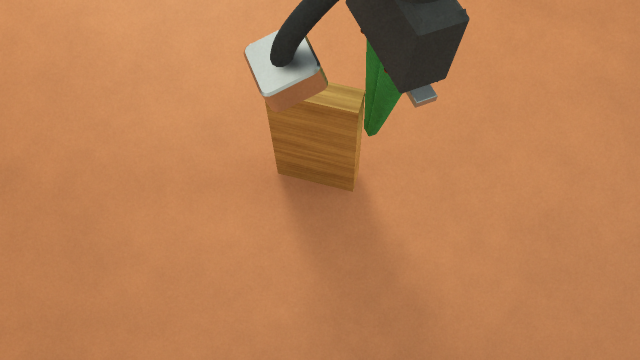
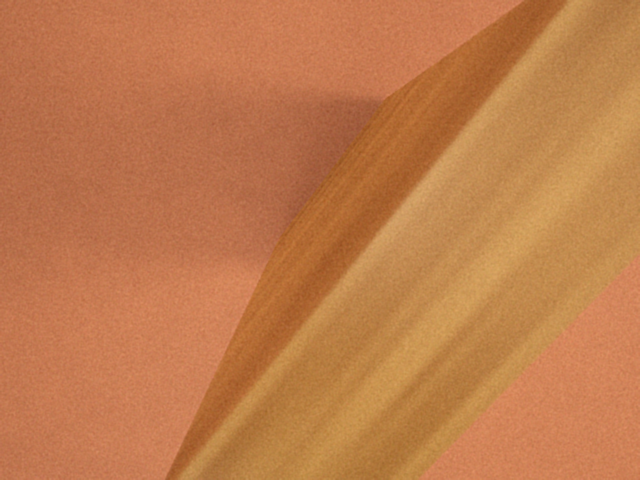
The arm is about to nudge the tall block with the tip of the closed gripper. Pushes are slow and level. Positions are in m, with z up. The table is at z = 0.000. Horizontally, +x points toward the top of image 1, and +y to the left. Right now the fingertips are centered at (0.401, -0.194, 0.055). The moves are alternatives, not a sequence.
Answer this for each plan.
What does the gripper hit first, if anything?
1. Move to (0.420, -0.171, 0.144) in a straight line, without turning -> Nothing
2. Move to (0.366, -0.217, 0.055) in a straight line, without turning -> Nothing
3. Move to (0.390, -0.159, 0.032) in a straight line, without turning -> The tall block
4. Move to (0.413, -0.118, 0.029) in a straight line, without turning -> The tall block
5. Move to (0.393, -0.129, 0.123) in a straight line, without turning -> The tall block
